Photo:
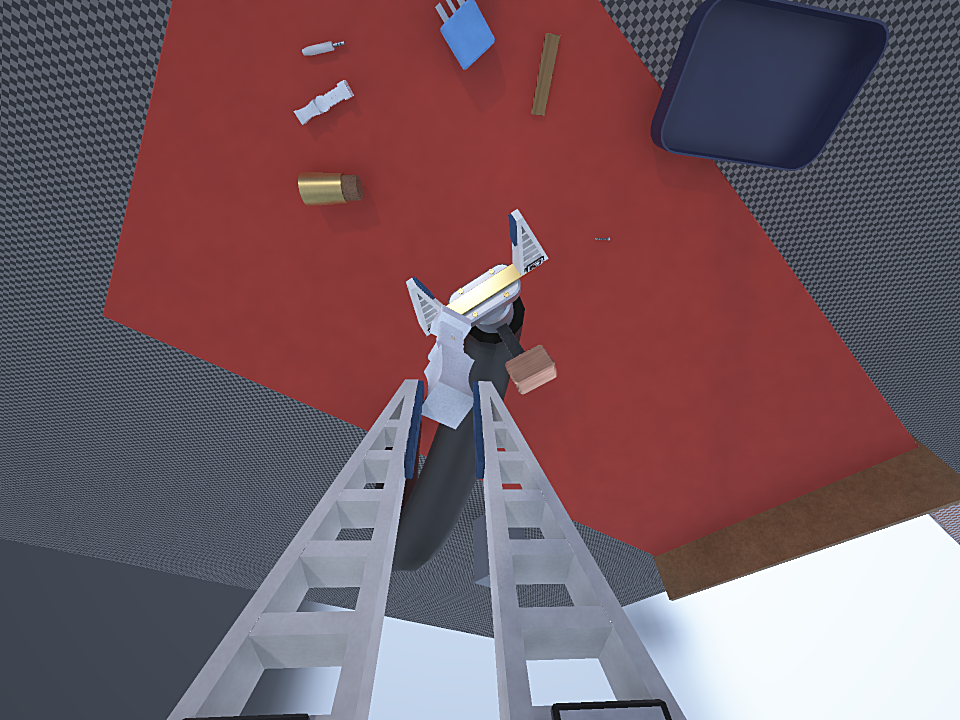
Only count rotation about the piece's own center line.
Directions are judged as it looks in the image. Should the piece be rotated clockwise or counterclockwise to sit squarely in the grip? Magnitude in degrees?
counterclockwise, 28°

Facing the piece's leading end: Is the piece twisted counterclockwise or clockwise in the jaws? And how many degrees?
counterclockwise, 28°

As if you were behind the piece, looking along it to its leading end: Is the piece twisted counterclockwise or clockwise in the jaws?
clockwise
